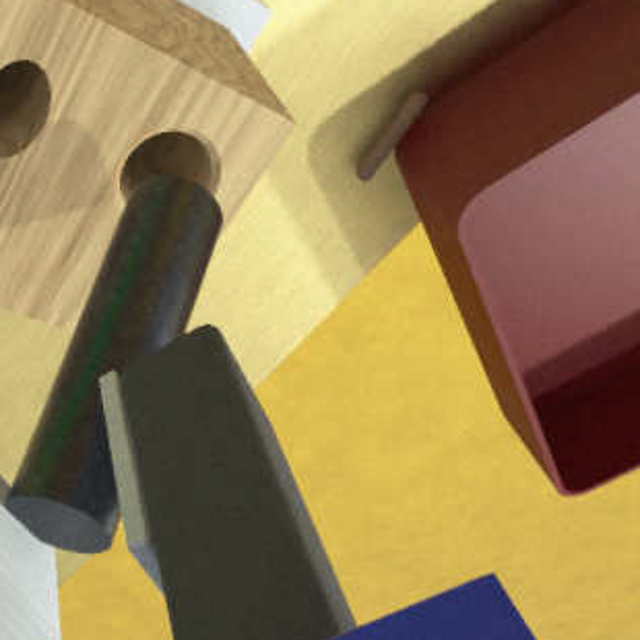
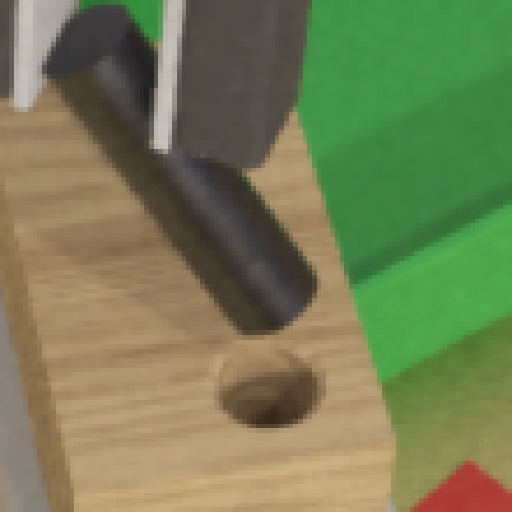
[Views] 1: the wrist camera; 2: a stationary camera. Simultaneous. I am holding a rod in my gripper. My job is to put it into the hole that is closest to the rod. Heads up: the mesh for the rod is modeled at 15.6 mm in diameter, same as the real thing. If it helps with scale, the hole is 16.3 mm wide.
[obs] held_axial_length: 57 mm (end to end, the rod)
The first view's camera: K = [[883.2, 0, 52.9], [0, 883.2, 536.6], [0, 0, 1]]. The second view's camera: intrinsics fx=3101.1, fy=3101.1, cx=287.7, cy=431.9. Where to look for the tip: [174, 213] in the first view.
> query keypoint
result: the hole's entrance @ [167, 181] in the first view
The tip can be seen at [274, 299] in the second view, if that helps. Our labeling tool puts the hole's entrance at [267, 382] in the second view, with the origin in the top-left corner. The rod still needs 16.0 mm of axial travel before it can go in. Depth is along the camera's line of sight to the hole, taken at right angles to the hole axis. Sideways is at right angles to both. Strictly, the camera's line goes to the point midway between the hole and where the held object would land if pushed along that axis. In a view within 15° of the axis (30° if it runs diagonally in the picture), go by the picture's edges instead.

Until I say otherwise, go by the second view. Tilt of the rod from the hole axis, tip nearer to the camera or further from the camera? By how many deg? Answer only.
8.8 degrees nearer
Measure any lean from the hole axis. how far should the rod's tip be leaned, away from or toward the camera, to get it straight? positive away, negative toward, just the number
+8.8°
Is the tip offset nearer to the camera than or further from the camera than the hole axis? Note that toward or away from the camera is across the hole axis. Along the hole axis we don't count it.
Further
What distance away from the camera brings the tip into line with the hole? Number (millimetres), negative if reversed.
-4
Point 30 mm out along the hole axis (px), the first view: [211, 278]
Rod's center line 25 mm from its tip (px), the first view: [127, 338]
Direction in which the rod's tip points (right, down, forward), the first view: [0.33, -0.87, 0.37]
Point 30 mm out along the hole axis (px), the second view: [274, 263]
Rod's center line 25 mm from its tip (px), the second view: [194, 190]
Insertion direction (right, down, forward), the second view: [-0.04, 0.58, 0.81]
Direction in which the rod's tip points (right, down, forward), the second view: [0.48, 0.63, 0.61]
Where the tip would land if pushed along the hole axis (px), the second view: [270, 361]
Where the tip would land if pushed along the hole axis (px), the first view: [153, 165]
